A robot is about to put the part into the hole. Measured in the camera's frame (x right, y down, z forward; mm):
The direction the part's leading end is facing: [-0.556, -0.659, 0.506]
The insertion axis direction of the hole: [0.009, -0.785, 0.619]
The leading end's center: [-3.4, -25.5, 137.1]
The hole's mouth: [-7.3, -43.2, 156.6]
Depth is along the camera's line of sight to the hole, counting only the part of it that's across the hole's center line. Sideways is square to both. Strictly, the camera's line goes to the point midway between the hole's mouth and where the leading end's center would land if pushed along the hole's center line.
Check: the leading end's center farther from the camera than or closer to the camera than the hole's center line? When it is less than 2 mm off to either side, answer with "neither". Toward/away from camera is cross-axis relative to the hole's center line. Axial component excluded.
closer

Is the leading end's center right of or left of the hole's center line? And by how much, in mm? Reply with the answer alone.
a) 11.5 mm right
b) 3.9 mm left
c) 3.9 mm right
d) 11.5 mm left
c

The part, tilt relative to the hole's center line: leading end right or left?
left
